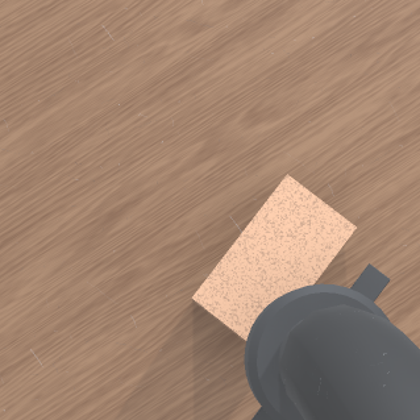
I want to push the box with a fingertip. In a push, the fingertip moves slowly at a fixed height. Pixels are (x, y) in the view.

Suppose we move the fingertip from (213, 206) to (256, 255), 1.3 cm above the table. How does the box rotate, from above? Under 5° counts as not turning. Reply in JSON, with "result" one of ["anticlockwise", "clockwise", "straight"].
{"result": "straight"}
